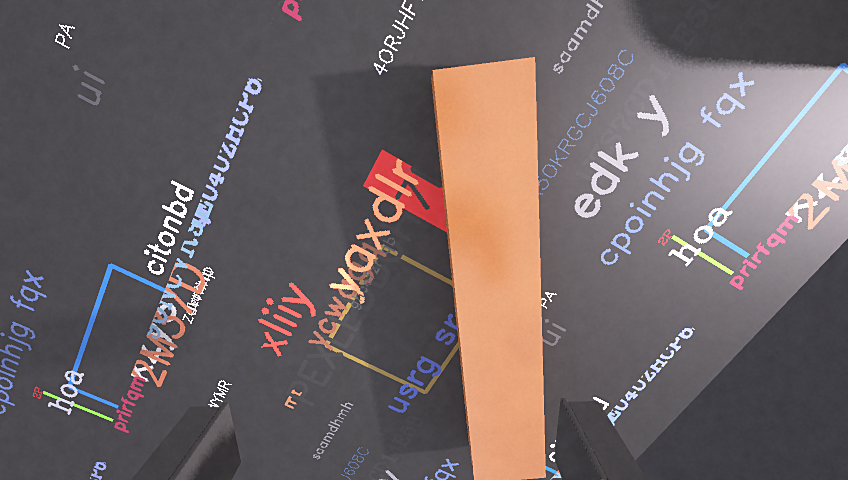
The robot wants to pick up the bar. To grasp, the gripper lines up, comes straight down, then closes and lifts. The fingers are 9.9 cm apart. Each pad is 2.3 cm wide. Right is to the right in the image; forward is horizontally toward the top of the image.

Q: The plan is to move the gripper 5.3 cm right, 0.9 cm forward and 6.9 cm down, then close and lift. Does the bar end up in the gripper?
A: Yes.

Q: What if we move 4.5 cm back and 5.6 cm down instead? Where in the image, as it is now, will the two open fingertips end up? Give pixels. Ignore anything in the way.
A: (304, 415) and (508, 412)

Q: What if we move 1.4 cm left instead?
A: (190, 432) and (511, 428)

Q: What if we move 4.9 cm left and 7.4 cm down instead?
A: (208, 314) and (408, 311)

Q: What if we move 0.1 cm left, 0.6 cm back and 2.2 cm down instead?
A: (264, 397) and (533, 394)

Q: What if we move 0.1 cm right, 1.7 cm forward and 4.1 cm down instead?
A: (279, 317) and (528, 313)

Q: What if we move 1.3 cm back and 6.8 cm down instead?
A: (305, 343) and (507, 340)

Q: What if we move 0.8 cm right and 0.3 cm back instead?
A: (261, 440) and (580, 436)
